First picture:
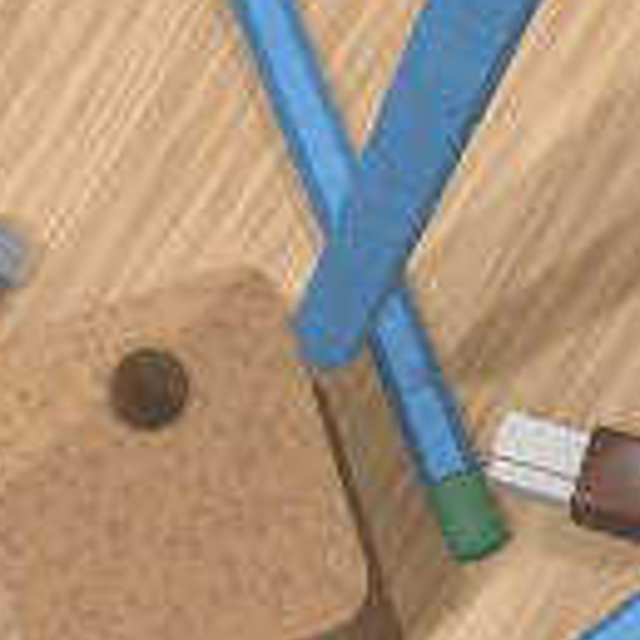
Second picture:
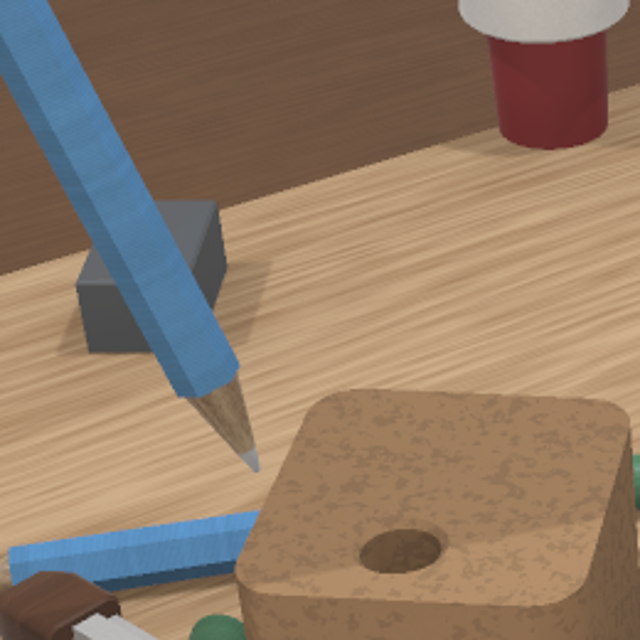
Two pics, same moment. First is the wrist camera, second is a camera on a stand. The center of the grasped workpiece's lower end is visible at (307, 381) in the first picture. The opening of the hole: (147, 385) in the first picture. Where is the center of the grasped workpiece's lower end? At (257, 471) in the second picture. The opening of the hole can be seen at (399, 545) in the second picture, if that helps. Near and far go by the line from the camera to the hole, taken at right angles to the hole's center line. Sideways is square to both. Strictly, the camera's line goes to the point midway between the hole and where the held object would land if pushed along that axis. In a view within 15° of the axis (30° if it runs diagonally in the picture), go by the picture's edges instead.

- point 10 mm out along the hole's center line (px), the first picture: (130, 361)
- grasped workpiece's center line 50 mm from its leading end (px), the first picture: (381, 220)
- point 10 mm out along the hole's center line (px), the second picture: (393, 490)
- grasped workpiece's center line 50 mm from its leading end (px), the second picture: (103, 185)
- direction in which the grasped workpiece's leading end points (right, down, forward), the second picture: [0.31, 0.82, 0.48]
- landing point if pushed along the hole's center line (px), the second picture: (262, 503)
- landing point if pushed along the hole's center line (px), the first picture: (314, 396)
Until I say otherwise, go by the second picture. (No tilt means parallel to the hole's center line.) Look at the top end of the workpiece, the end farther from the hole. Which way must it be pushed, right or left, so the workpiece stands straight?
Right
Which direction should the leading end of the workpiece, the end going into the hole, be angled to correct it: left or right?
left
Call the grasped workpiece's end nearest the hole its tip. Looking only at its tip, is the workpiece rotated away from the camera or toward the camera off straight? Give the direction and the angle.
Toward the camera, 9°
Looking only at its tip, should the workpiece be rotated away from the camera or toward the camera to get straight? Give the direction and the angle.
Away from the camera, 9°
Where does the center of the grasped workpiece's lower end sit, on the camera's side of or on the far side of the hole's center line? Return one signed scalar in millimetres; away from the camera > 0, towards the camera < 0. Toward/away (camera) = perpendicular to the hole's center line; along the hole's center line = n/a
16.2
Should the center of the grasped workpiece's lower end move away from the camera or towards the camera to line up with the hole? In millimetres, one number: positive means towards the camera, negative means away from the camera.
16.2
